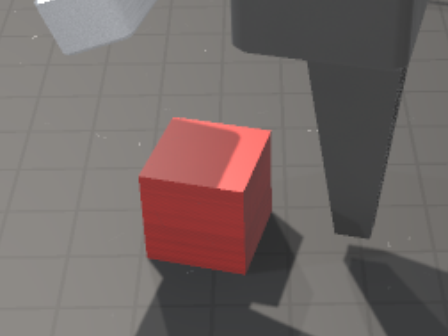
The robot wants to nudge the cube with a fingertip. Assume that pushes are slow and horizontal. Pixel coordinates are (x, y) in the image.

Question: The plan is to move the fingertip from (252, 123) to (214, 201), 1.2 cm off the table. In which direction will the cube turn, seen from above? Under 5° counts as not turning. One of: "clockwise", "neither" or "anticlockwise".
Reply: neither
